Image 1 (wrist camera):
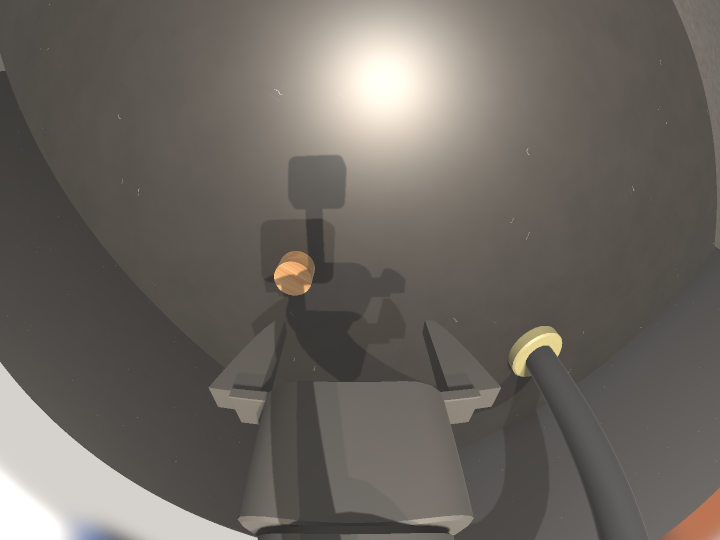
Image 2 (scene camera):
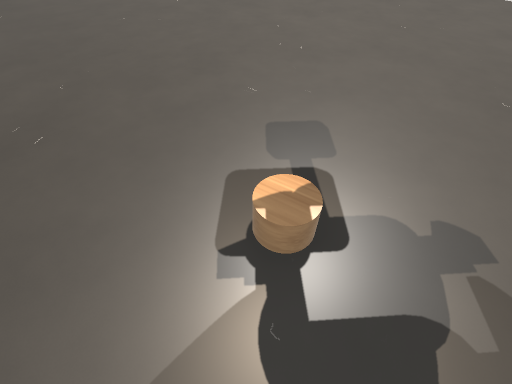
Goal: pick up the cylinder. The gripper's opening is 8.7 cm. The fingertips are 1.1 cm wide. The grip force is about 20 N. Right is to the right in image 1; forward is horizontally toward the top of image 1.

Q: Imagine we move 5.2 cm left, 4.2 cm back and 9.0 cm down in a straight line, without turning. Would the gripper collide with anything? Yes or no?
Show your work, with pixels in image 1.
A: Path of the gripper's tip: (354, 327) to (301, 303)
Height above the table: 13.6 cm to 4.6 cm
Nothing is in the way.
Answer: No
